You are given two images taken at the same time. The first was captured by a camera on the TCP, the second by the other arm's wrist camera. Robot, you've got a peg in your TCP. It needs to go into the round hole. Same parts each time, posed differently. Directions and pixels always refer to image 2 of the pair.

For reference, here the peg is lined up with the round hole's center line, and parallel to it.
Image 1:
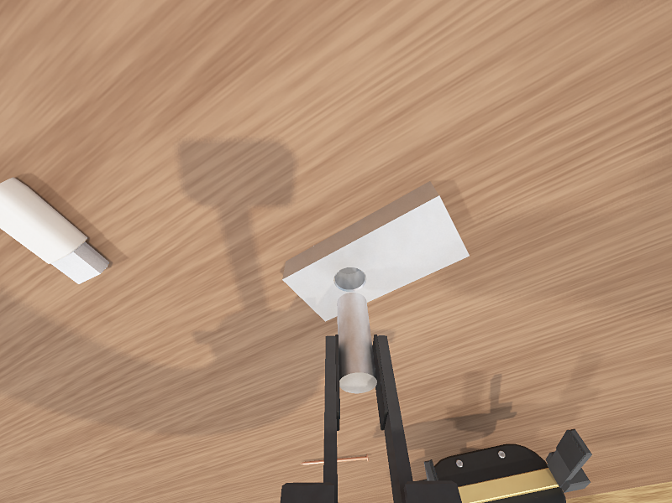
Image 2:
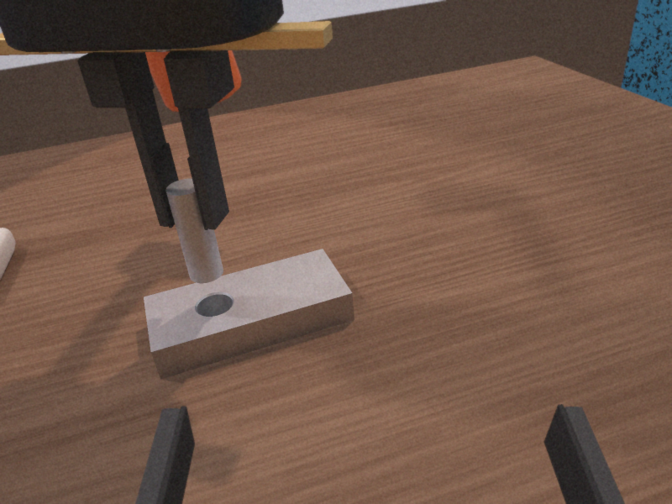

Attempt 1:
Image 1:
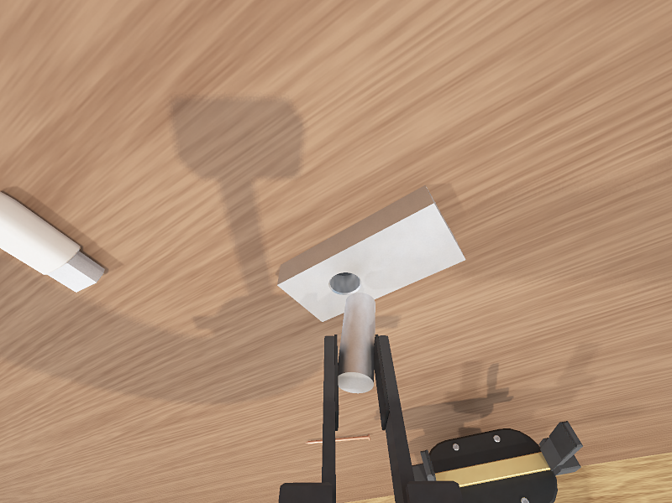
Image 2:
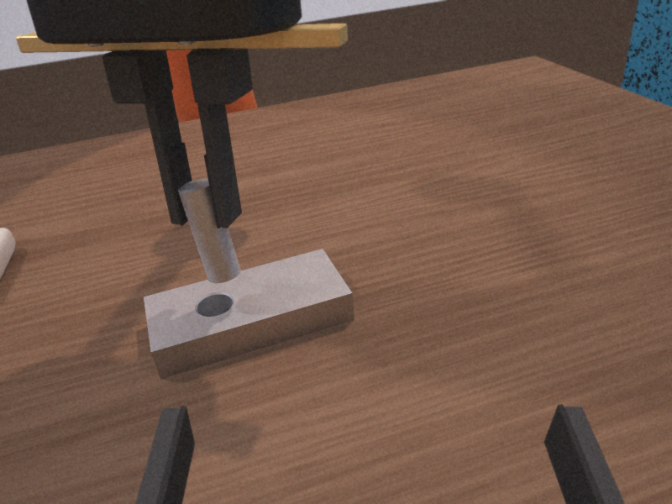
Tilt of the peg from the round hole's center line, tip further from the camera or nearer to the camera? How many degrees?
8 degrees nearer

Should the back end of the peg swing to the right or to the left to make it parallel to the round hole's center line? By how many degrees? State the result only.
4 degrees right

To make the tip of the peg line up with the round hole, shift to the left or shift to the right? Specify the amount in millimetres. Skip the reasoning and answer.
7.3 mm left

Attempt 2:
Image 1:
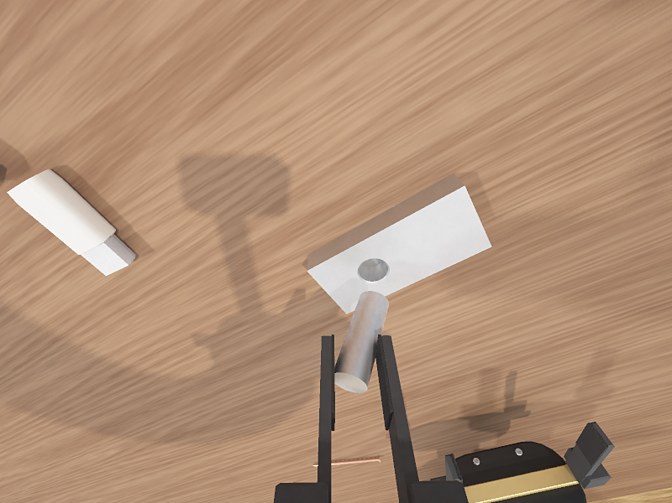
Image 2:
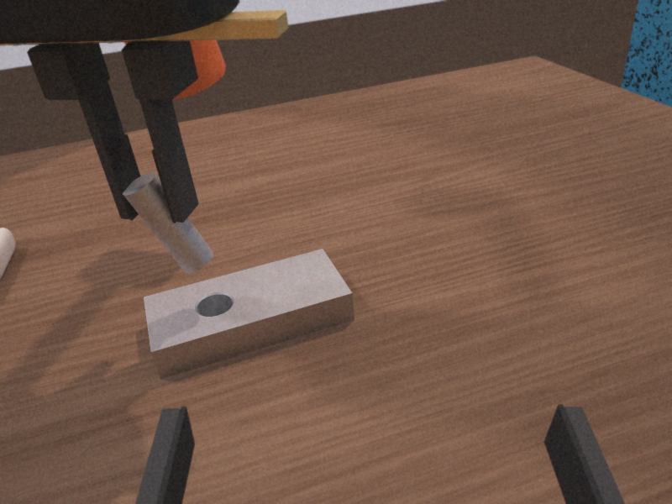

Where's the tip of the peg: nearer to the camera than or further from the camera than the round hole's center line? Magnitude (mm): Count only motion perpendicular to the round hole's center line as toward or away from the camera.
1.3 mm further

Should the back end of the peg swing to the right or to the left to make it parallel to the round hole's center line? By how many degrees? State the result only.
20 degrees right

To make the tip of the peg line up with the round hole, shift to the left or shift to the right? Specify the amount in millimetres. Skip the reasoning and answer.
2.0 mm right

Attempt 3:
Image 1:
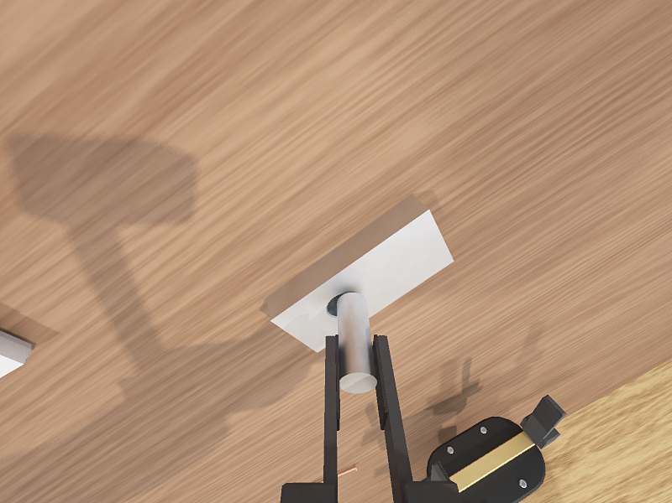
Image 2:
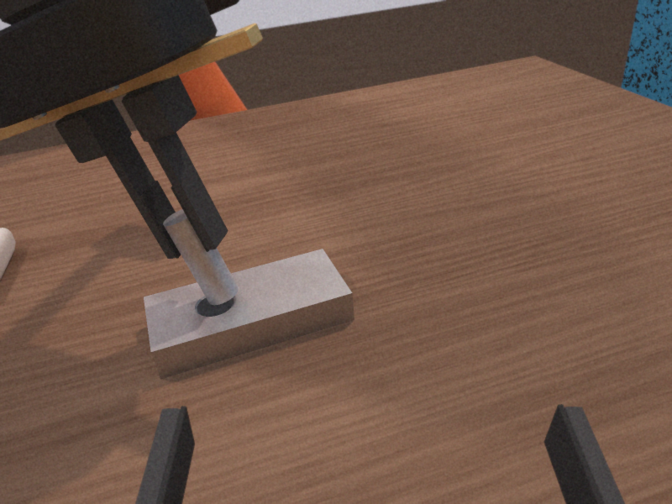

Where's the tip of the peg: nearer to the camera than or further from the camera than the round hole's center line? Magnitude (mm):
1.3 mm further

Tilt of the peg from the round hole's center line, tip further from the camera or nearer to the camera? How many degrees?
9 degrees nearer

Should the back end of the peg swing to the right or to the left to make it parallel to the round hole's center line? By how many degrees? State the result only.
14 degrees right

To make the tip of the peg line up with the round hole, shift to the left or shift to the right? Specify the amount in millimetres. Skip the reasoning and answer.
5.0 mm left

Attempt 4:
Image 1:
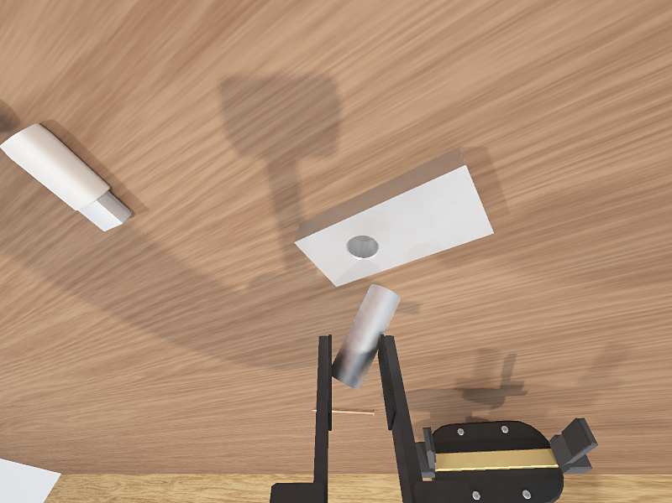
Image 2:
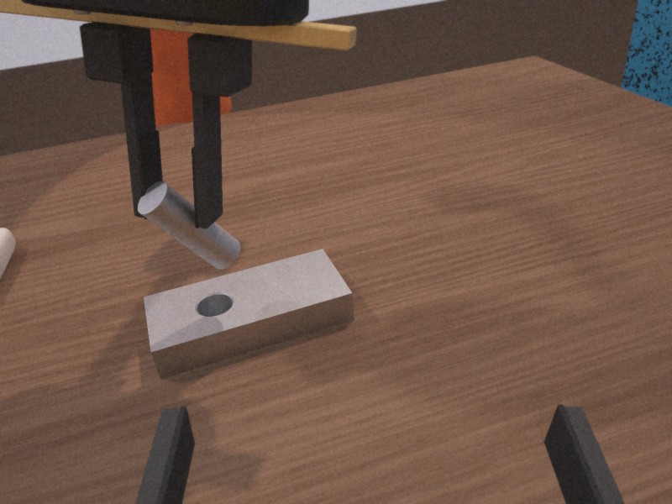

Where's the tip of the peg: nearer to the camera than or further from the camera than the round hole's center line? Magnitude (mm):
5.8 mm nearer

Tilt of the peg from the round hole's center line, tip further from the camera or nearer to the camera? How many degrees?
11 degrees further

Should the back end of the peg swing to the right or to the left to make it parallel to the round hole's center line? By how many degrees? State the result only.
31 degrees right

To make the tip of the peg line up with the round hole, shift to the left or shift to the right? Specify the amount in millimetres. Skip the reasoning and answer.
10.1 mm left
